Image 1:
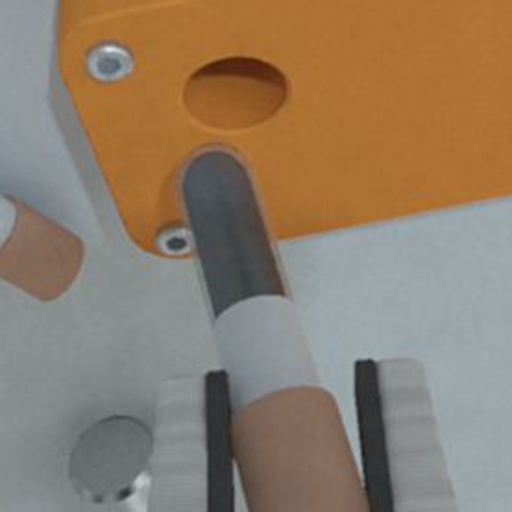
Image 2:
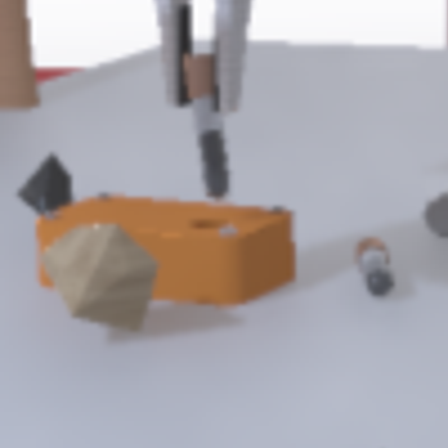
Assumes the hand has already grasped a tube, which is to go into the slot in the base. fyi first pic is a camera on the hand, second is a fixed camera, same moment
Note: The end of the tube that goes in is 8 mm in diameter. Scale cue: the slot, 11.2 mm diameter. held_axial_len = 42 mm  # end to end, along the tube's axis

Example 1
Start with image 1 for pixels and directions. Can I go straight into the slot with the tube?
No. Swing the tube's back end 9 degrees to the left, pivoting on its tip. Shift the tube 3.5 mm to the right. Then push it straight in.
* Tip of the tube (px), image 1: (206, 152)
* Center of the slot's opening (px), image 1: (235, 97)
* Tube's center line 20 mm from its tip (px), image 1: (254, 319)
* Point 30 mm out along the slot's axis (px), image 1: (260, 343)
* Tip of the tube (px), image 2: (219, 200)
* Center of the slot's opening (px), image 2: (210, 223)
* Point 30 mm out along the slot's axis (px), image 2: (207, 121)
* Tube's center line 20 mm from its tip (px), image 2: (210, 131)
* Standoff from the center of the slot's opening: 7.2 mm
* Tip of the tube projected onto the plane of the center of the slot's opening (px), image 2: (220, 225)
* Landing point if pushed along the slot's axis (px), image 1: (202, 100)
